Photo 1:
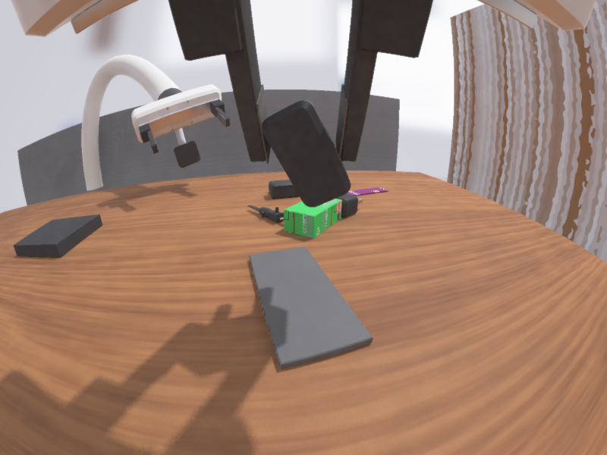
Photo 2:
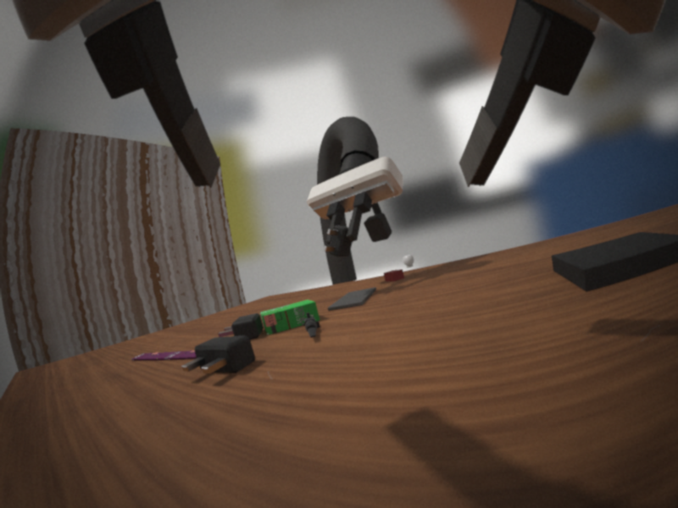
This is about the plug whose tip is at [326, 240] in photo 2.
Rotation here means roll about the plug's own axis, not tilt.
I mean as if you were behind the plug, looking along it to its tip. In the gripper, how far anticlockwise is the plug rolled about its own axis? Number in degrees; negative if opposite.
+27
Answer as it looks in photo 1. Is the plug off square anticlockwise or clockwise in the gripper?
anticlockwise
